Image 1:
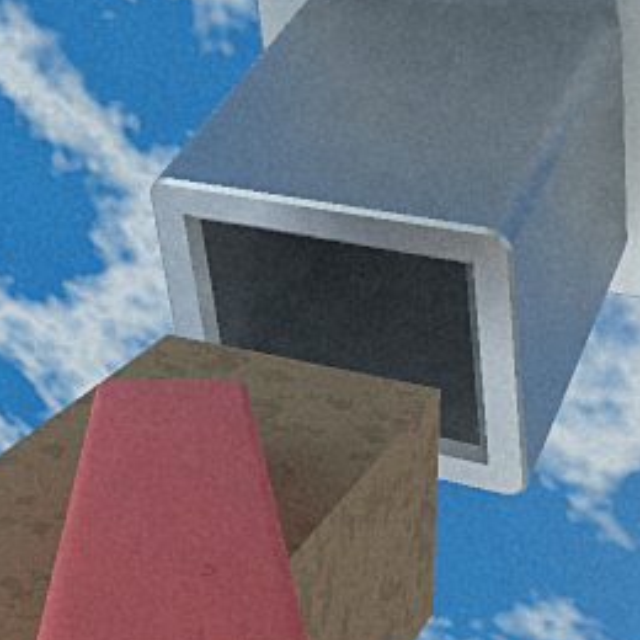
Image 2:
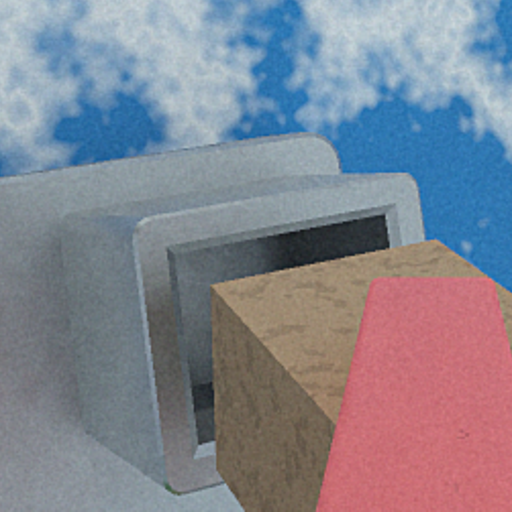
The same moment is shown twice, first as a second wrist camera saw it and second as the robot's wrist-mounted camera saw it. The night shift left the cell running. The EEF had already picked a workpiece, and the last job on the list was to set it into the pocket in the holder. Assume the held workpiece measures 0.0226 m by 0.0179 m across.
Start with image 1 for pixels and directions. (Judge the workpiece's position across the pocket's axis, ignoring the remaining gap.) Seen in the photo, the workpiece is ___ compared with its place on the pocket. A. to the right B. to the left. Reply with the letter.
A
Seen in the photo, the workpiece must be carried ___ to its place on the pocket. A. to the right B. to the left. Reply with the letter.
B
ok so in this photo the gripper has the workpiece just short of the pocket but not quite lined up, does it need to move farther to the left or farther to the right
farther to the left
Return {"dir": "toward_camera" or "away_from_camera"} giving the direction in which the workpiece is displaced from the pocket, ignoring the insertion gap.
{"dir": "toward_camera"}
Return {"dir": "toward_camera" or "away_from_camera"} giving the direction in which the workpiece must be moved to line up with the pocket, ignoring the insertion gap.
{"dir": "away_from_camera"}
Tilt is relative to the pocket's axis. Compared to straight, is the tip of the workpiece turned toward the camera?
No
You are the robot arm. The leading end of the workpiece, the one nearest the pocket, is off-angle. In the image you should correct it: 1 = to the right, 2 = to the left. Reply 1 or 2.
2
